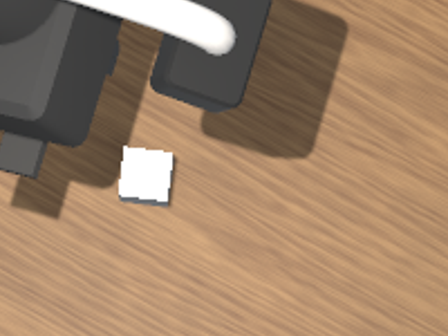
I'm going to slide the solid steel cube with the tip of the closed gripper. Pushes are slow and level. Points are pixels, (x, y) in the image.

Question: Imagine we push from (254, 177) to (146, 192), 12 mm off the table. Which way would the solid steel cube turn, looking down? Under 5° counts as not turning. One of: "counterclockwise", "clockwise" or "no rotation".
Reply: clockwise
